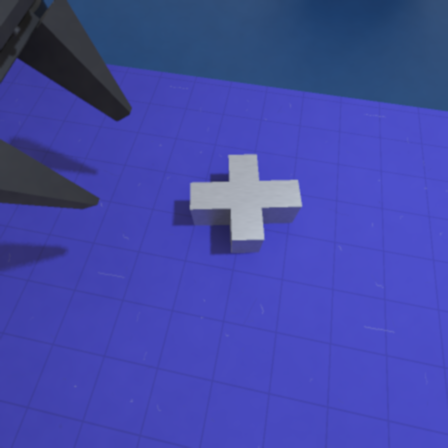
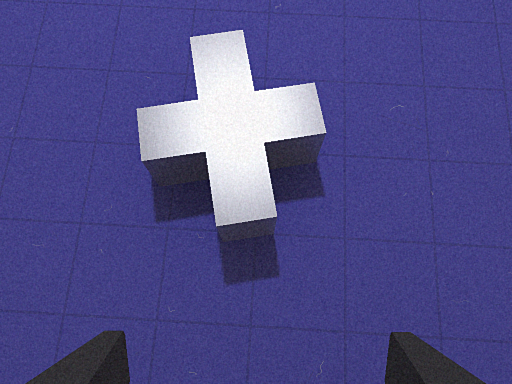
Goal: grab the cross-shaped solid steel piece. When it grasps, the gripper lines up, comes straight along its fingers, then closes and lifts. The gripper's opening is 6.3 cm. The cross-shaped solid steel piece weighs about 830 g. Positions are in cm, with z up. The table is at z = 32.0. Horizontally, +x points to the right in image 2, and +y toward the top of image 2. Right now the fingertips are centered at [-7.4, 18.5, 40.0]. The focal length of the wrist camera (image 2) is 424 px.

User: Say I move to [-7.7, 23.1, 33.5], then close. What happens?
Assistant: It swings in the fingers, since they grip too far from its center of mass.

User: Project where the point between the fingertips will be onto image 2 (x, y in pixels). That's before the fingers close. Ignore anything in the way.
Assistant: [250, 229]

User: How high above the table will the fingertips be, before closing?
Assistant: 1.5 cm
